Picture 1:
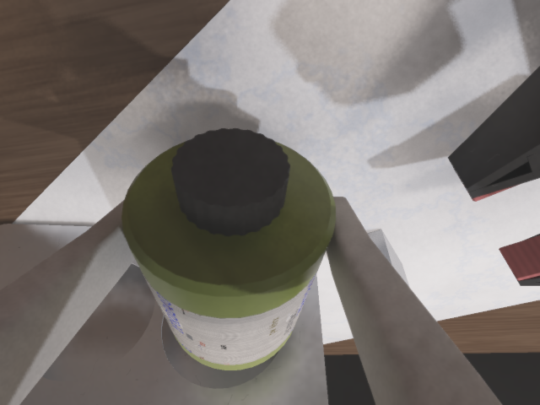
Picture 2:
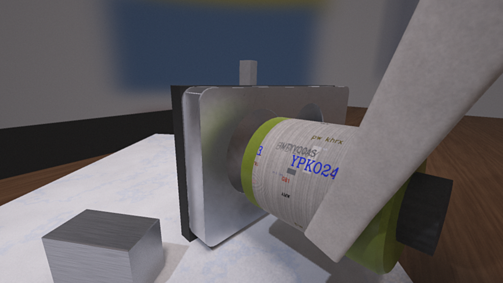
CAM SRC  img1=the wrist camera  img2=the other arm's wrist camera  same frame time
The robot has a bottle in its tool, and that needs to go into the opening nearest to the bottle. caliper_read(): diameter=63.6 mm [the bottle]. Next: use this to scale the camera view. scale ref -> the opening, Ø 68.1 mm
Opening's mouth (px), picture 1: [224, 317]
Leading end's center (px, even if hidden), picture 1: [234, 300]
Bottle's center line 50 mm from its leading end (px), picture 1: [233, 246]
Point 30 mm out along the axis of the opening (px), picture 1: [218, 291]
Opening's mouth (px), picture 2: [259, 152]
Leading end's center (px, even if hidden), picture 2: [273, 162]
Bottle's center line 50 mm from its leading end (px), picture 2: [343, 185]
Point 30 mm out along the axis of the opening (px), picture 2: [292, 162]
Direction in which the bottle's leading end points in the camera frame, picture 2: [-0.68, -0.18, 0.71]
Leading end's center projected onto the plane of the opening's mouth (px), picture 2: [253, 155]
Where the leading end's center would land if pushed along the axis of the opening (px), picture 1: [237, 316]
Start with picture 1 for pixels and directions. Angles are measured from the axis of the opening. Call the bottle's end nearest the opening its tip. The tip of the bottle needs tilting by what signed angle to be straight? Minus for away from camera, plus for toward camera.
+3°
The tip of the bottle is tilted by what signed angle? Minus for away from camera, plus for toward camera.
-3°
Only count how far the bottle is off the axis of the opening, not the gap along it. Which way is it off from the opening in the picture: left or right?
Right
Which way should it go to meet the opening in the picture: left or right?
Left
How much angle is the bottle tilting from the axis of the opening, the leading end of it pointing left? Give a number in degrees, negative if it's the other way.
+3
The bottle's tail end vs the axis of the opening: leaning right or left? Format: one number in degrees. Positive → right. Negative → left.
+3
